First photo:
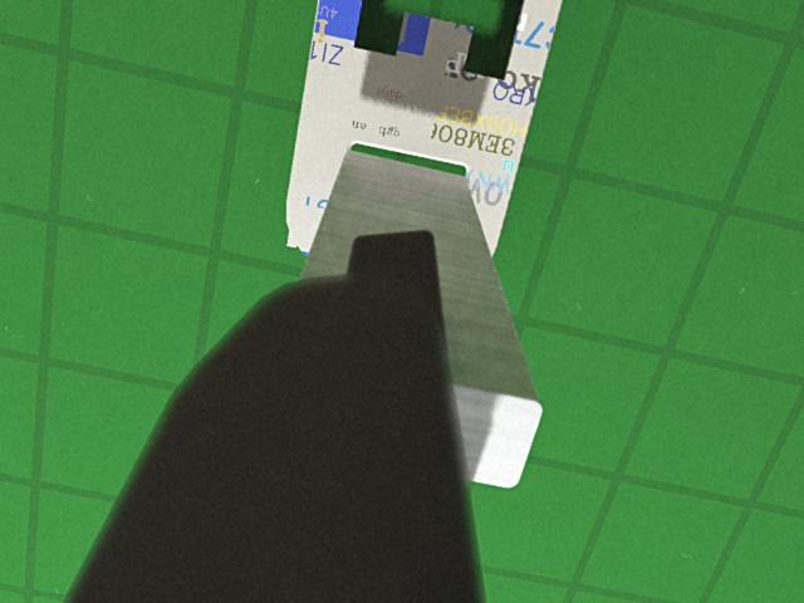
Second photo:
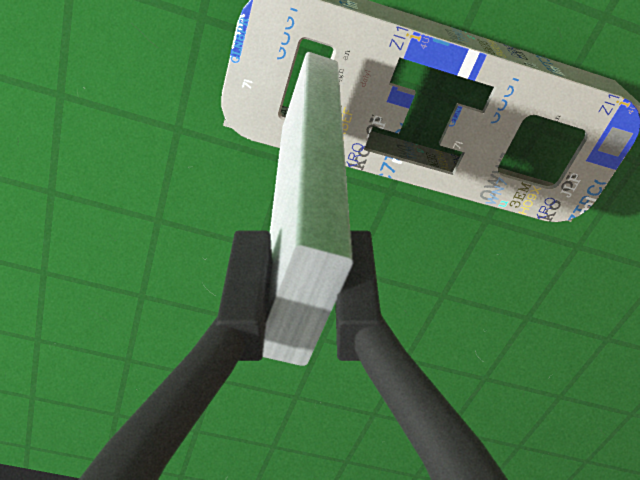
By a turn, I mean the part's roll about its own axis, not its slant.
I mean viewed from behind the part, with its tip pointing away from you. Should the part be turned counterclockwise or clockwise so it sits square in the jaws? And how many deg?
18° counterclockwise
